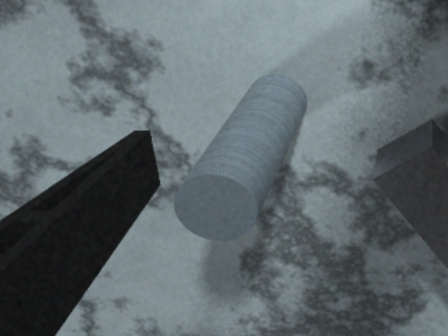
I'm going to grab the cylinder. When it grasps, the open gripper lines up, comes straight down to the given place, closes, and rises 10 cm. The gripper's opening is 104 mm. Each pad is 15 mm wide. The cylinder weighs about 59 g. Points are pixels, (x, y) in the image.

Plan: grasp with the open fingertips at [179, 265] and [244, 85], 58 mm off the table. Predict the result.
It's held firmly, and lifts cleanly.
